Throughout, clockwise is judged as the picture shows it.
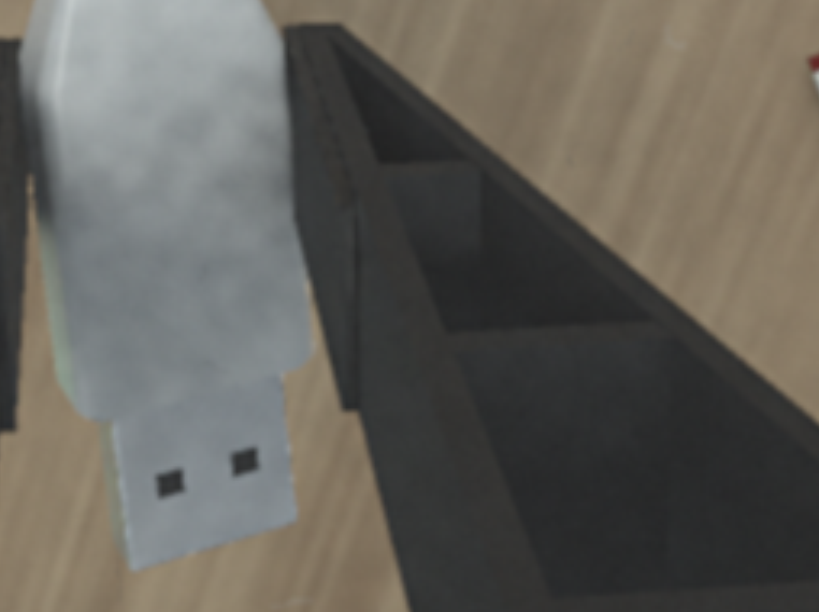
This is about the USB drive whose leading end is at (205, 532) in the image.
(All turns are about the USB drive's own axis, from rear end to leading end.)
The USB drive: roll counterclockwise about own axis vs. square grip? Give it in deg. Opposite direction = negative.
15.9
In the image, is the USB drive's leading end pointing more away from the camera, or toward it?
away
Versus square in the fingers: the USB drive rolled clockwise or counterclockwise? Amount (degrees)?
15.9° counterclockwise
